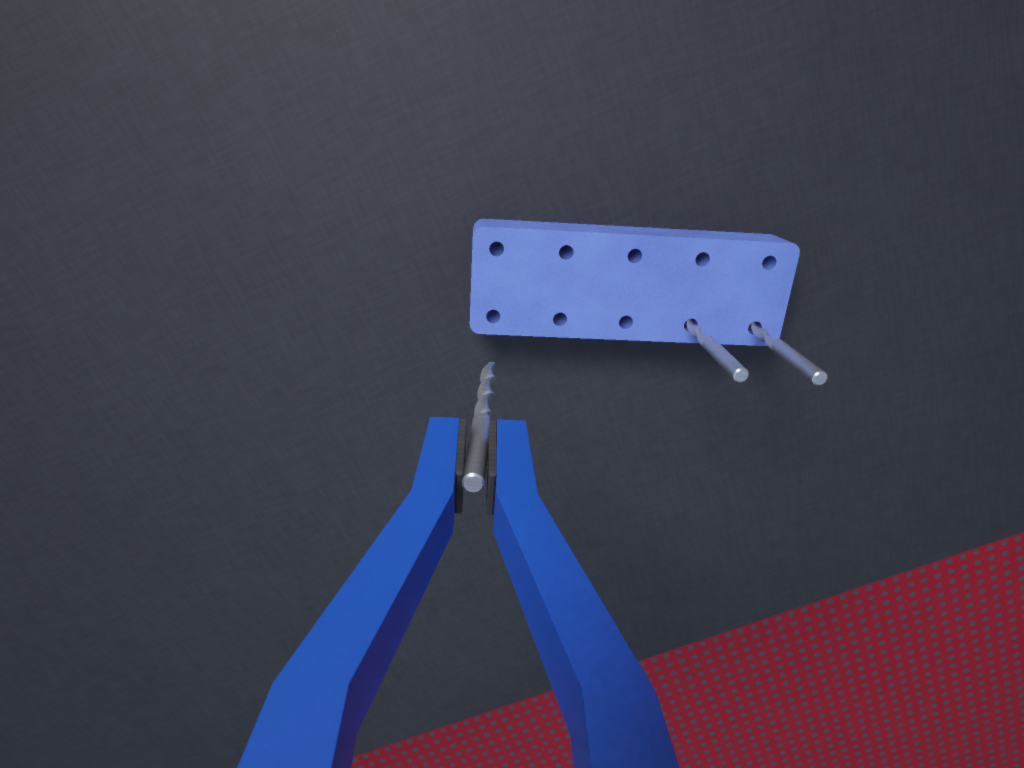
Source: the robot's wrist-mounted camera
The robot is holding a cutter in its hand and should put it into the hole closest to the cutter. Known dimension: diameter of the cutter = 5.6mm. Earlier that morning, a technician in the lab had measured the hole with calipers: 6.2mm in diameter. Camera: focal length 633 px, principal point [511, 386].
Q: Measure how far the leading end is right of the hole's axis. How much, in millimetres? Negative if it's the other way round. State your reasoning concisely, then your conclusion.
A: Leading end at [489, 367], hole at [493, 316]
Gap along the axis ≈ 53.8 mm
Pushed straight in, it lands at [488, 322]
Its miss has a component of 5.5 px left
Scale that way ≈ 2.3 px/mm
Offset = 5.5 / 2.3 = 2.4 mm
=> -2.4

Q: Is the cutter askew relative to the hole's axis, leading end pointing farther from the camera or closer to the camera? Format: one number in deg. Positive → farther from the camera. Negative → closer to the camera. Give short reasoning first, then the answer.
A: Leading end at [489, 367]
50 mm back along its center line: [480, 430]
If it were straight, that would be at [491, 432]
The difference has a component of 2.3 px closer to the camera
At about 3.13 px/mm, that's 2.3 / 3.13 = 0.7 mm
Its rear end leans asin(0.7 / 50) = 1° that way, so its leading end points farther from the camera
=> 1

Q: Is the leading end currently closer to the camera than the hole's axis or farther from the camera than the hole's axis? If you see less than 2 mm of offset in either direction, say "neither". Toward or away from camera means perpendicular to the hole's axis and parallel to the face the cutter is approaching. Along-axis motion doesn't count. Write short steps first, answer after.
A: Leading end at [489, 367], hole at [493, 316]
Gap along the axis ≈ 53.8 mm
Pushed straight in, it lands at [488, 322]
Its miss has a component of 5.7 px farther from the camera
Scale that way ≈ 2.21 px/mm
Offset = 5.7 / 2.21 = 2.6 mm
=> farther

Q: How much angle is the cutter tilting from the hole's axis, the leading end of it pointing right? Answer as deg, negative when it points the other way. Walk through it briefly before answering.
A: Leading end at [489, 367]
50 mm back along its center line: [480, 430]
If it were straight, that would be at [491, 432]
The difference has a component of 11.1 px left
At about 3.52 px/mm, that's 11.1 / 3.52 = 3.2 mm
Its rear end leans asin(3.2 / 50) = 4° that way, so its leading end points right
=> 4
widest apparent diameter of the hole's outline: 14 px
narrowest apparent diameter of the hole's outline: 14 px
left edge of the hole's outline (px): [486, 316]
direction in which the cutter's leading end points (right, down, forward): [0.02, -0.38, 0.92]
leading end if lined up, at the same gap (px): [496, 360]
